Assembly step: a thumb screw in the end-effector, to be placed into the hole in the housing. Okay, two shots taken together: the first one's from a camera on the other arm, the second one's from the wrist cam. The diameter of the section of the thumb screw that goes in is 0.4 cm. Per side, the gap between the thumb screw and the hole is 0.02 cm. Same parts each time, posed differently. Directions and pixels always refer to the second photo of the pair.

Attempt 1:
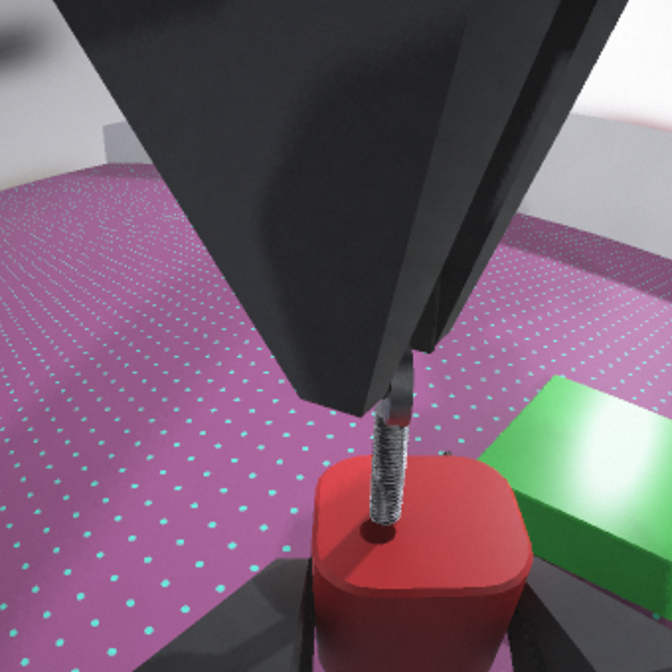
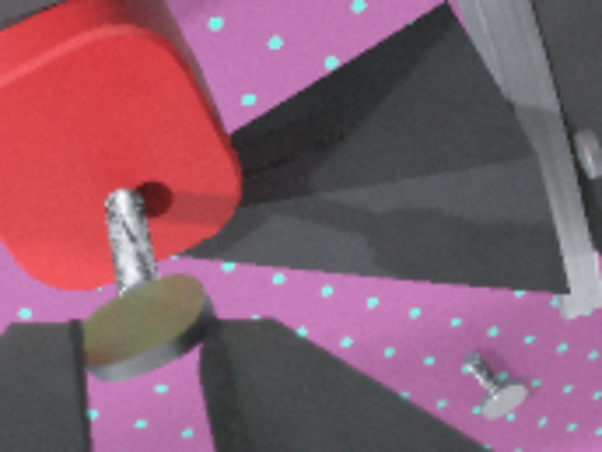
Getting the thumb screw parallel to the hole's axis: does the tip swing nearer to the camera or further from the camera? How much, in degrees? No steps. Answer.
0°

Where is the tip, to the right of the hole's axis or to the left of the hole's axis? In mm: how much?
2.8 mm left

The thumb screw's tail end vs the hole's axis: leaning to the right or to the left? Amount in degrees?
0°
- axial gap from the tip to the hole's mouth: 0.2 mm

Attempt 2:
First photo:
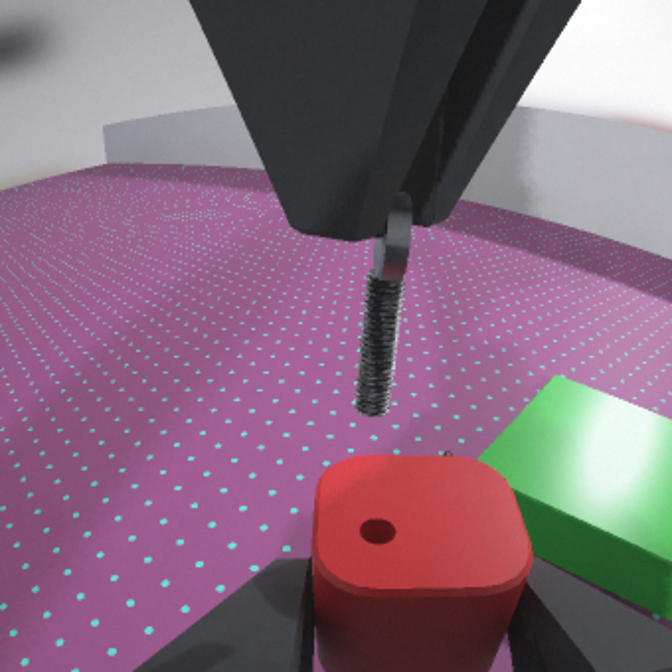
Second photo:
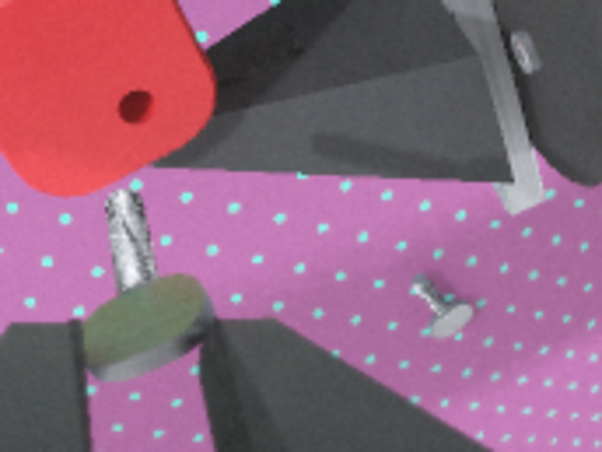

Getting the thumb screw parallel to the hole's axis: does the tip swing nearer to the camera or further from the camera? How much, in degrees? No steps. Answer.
3° nearer

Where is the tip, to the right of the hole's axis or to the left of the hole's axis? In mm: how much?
4.8 mm left

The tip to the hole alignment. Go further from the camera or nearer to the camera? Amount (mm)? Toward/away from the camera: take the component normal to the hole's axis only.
1.9 mm nearer

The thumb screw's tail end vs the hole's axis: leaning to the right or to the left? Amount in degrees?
4° left
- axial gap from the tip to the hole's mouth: 14.1 mm

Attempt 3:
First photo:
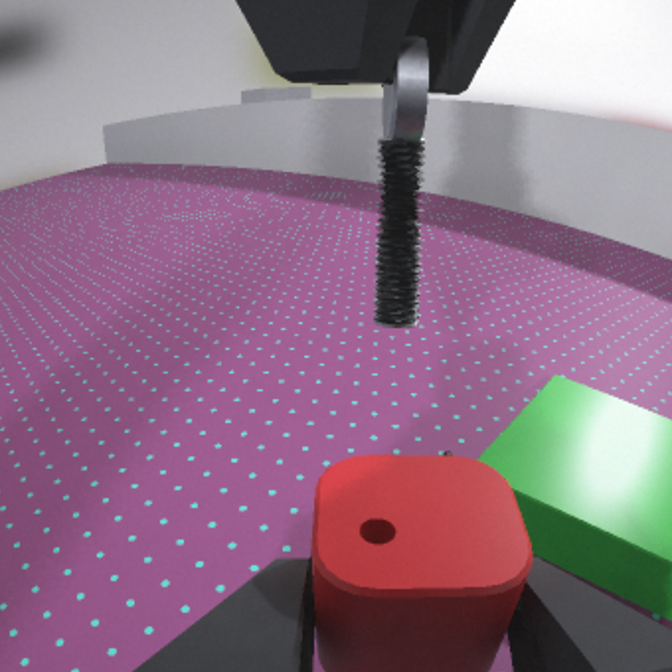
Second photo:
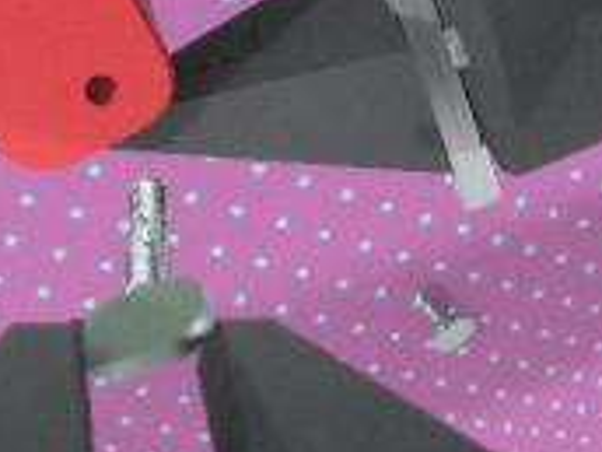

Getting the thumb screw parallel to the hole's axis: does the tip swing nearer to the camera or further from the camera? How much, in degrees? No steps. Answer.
3° further

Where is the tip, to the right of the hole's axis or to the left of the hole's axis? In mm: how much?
3.1 mm right

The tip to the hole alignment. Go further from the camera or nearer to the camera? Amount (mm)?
1.1 mm further

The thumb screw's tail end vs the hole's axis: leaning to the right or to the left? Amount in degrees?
8° left
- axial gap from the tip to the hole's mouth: 28.1 mm

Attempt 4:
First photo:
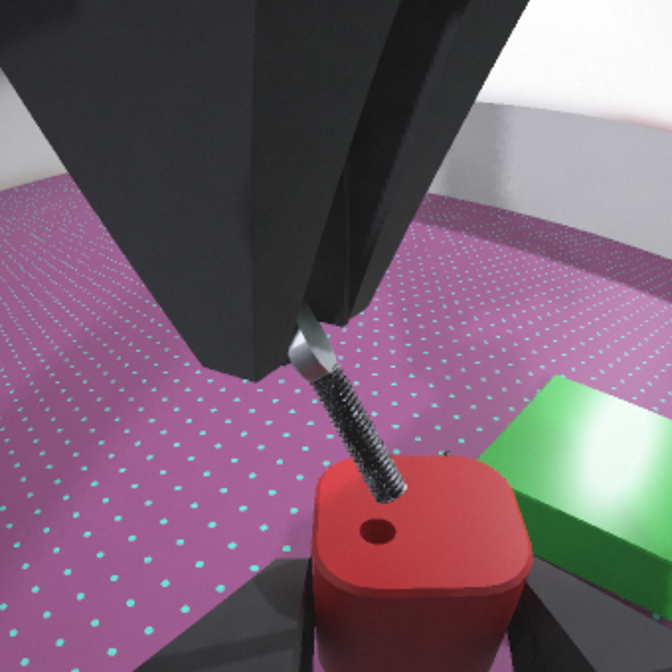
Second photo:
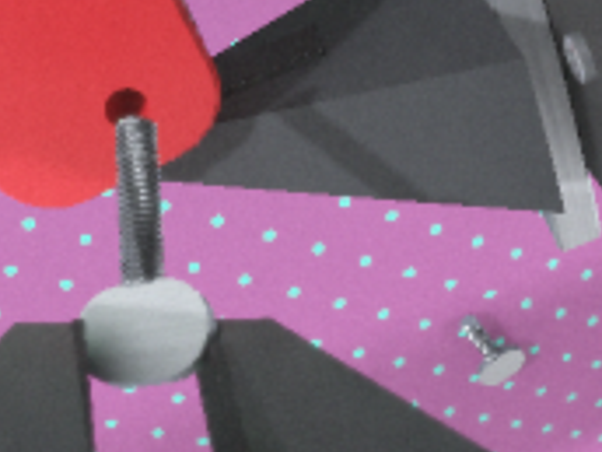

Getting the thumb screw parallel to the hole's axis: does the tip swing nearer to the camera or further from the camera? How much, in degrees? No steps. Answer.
34° further

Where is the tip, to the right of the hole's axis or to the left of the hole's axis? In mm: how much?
0.5 mm right

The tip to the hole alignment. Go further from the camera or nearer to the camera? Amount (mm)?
1.4 mm further

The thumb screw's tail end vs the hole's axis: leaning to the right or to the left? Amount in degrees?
9° left
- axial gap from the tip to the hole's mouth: 6.6 mm
